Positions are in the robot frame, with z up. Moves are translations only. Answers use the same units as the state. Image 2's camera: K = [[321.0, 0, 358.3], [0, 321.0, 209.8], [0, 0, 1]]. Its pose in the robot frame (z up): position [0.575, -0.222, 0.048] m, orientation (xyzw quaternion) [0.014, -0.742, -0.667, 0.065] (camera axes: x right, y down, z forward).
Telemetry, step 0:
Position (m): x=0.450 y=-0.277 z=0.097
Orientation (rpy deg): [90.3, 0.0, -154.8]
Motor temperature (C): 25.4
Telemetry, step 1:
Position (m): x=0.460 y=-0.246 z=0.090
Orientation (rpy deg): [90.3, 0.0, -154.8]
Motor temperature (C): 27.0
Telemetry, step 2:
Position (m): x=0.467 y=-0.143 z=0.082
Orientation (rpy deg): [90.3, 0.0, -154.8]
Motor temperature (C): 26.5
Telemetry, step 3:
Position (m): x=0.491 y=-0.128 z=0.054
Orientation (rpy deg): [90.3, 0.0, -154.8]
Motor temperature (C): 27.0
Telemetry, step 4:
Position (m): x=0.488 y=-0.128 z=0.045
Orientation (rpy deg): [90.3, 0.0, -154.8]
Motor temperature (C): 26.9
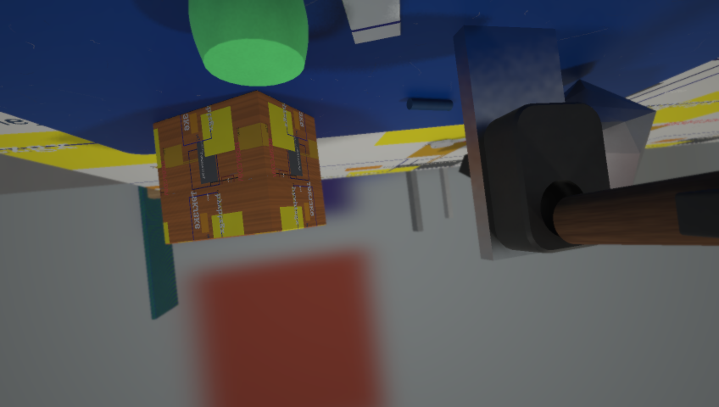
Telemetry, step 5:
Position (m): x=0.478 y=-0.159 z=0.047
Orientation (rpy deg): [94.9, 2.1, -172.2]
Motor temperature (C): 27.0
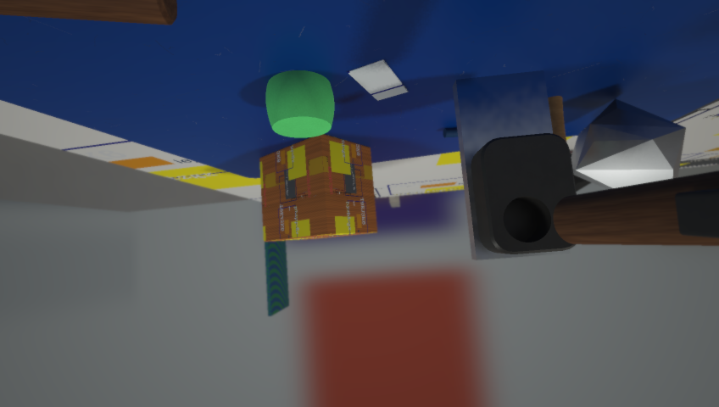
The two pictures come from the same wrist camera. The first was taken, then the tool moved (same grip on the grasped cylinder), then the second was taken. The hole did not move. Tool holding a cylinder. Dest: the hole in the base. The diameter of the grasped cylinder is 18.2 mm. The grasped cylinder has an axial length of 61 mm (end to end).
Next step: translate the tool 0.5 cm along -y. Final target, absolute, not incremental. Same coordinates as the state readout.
x=0.478 y=-0.164 z=0.047
